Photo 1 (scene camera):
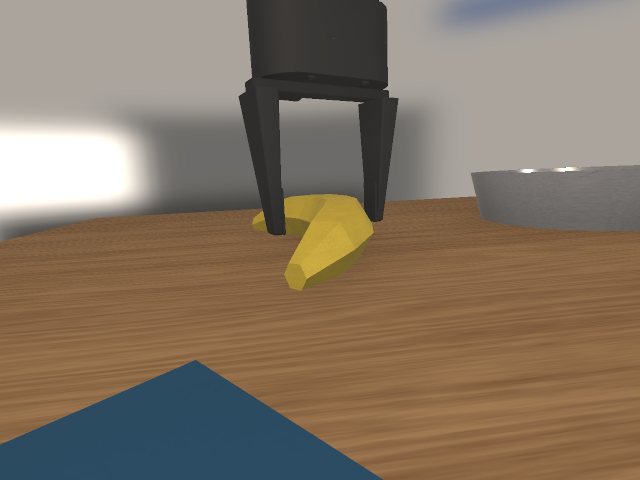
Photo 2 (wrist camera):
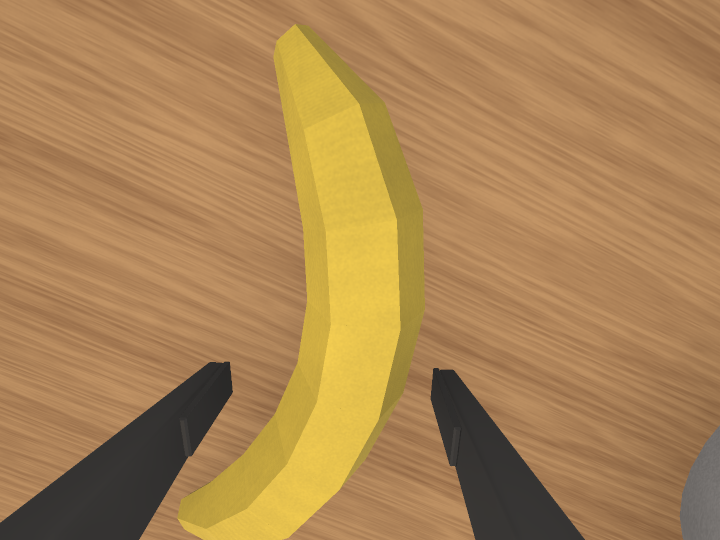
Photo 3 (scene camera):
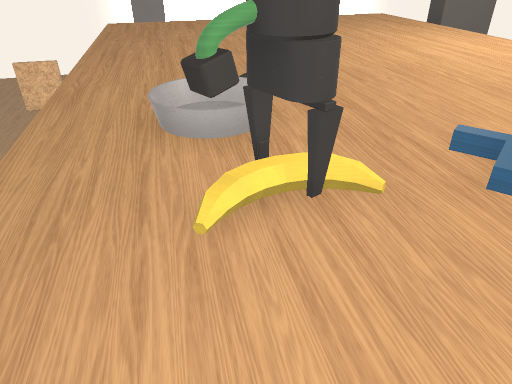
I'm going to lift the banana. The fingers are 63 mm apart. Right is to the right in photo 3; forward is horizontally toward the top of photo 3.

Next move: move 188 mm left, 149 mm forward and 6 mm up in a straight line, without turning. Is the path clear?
No
